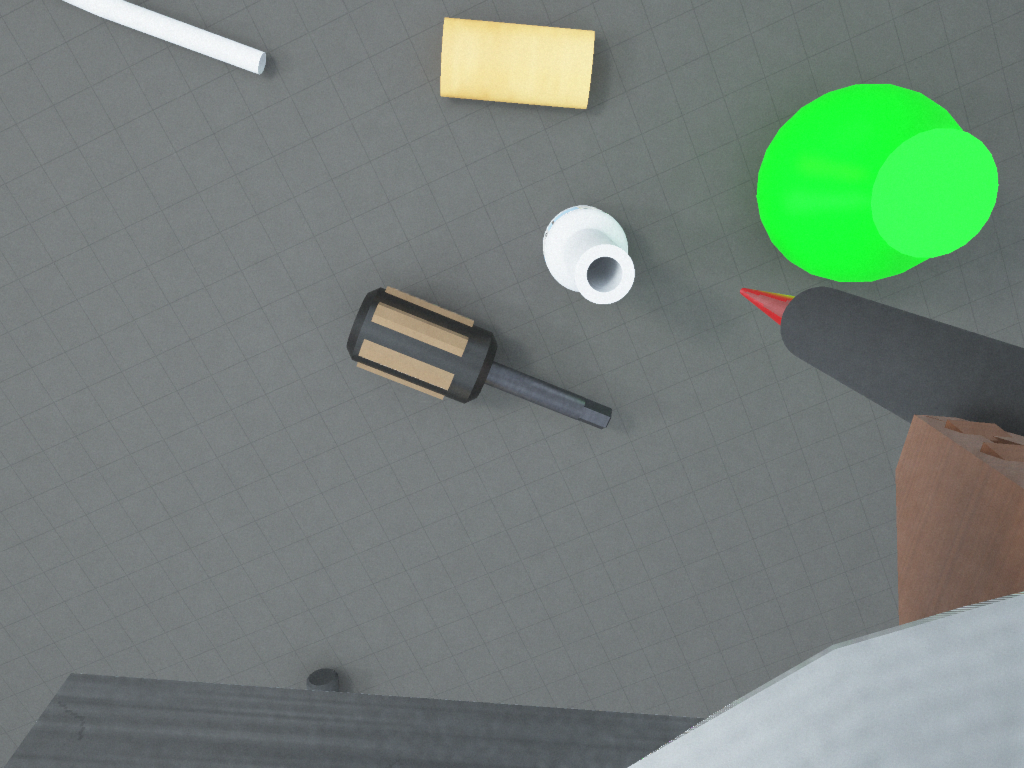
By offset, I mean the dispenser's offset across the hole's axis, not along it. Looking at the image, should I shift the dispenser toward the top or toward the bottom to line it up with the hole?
Shift it toward the bottom of the image.

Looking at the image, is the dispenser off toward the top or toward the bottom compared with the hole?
It's off toward the top of the image.

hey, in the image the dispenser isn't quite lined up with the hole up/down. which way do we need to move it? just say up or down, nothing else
down

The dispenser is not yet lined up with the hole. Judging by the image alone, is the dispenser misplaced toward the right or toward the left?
Toward the right

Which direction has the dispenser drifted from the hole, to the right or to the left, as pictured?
It has drifted to the right.

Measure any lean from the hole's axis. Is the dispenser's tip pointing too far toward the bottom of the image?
Yes

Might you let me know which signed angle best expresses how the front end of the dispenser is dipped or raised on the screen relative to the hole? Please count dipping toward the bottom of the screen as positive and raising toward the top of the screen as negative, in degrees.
+3°

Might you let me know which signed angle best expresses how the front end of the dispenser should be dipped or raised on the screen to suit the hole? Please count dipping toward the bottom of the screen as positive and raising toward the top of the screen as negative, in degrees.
-3°
